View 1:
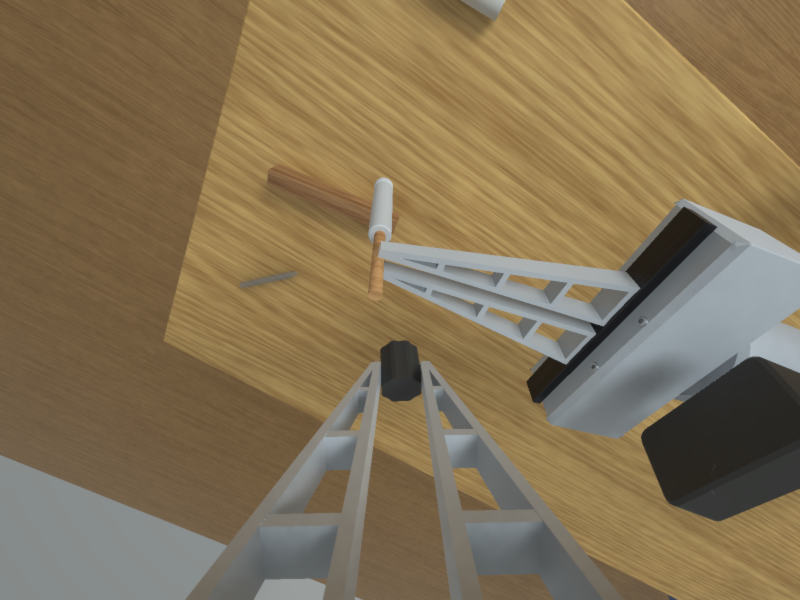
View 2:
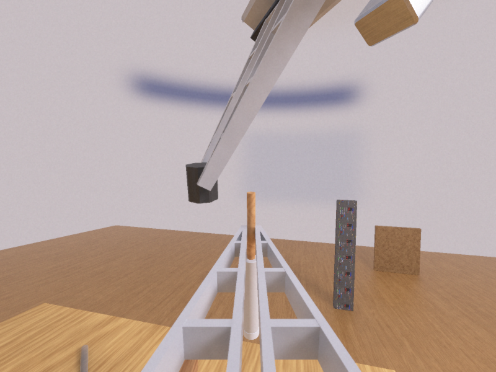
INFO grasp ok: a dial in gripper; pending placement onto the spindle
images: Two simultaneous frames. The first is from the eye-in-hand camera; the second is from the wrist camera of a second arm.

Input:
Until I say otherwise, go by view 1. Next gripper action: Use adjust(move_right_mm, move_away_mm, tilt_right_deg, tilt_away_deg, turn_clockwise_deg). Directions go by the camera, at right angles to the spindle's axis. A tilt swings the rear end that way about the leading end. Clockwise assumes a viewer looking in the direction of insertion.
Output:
adjust(-10.7, -32.2, -4, -1, 0)
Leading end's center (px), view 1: [398, 352]
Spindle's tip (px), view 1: [375, 295]
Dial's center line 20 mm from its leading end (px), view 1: [401, 389]
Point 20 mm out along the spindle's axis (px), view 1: [372, 331]
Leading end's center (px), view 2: [203, 198]
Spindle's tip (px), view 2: [251, 192]
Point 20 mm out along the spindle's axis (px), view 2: [251, 162]
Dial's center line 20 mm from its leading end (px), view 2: [201, 165]
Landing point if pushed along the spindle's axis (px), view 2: [203, 200]
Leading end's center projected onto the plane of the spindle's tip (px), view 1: [398, 351]
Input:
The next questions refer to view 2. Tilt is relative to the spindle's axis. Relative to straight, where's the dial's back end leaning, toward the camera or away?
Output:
It's leaning toward the camera.
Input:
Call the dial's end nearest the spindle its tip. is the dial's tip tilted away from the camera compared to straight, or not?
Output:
yes
